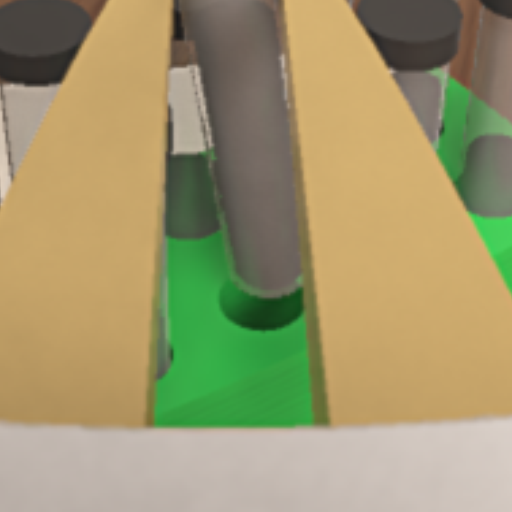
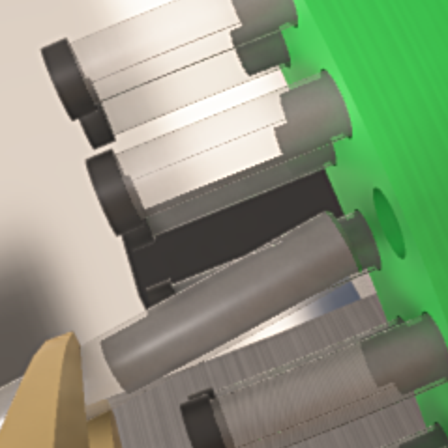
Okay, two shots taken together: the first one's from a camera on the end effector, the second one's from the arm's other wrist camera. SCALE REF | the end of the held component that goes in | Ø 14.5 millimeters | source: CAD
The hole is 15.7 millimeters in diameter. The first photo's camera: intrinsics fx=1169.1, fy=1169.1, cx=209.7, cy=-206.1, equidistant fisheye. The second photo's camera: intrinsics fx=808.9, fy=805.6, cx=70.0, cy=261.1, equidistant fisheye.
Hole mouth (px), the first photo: (262, 299)
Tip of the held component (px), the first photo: (271, 269)
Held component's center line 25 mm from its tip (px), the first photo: (255, 162)
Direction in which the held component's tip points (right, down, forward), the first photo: [0.14, 0.91, 0.38]
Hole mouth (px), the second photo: (388, 223)
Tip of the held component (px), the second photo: (345, 241)
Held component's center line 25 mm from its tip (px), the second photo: (235, 302)
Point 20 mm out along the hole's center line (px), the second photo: (299, 259)
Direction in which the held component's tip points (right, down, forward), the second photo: [0.85, -0.48, -0.19]
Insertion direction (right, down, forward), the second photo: [0.92, -0.37, -0.15]
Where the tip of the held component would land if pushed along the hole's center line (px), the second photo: (392, 222)
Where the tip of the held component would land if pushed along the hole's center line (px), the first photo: (270, 309)
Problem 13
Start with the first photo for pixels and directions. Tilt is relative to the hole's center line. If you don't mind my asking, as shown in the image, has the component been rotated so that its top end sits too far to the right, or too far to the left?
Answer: Its top end sits 7.8° too far to the left.
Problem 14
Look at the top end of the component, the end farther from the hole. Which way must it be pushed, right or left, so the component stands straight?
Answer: Right
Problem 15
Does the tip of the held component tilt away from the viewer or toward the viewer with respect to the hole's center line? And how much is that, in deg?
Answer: 0.9° away
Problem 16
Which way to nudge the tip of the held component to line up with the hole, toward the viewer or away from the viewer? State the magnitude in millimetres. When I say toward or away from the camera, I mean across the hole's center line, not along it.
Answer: 2.6 mm away
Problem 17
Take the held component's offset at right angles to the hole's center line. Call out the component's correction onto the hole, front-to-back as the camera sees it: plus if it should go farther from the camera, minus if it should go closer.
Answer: +2.6 mm
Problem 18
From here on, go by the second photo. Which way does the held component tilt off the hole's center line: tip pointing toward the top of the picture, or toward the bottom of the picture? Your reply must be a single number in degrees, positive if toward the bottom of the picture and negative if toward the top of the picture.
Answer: -7.2
